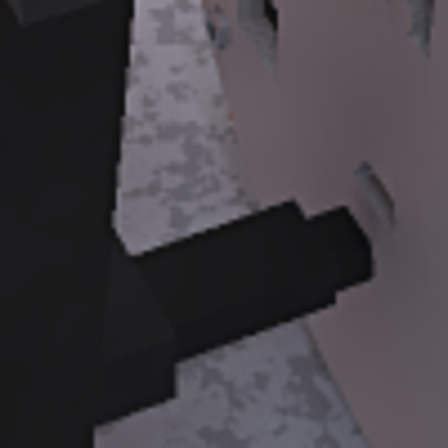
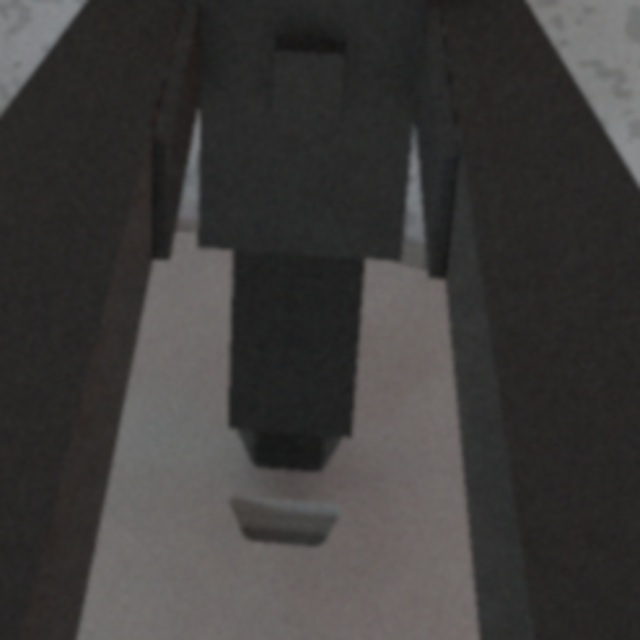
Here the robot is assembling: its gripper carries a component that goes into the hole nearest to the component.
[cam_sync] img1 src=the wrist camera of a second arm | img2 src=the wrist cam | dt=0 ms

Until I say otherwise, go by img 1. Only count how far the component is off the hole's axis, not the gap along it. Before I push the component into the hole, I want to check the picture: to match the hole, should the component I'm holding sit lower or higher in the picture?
higher
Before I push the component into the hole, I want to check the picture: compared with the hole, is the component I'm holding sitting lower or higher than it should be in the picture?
lower
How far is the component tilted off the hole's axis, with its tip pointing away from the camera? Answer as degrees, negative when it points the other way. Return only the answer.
1
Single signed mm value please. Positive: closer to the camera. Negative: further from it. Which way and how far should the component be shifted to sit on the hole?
6
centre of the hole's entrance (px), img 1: (377, 194)
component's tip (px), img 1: (356, 236)
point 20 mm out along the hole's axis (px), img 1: (233, 243)
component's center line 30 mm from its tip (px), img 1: (143, 313)
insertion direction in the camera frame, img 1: [0.91, -0.32, 0.25]
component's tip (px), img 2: (288, 452)
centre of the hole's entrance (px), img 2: (284, 521)
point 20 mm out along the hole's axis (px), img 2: (295, 364)
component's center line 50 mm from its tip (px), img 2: (310, 27)
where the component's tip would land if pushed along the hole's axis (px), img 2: (287, 468)
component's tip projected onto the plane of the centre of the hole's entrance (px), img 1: (372, 230)
